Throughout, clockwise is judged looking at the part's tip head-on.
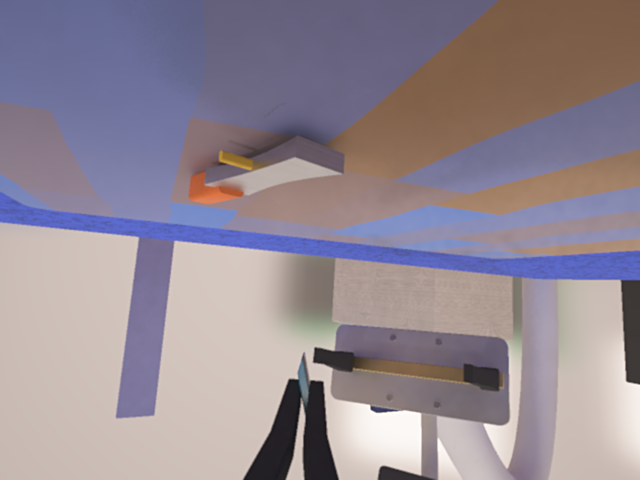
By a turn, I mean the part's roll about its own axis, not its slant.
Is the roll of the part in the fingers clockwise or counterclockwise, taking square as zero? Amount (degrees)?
clockwise, 14 deg

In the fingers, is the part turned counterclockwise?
no
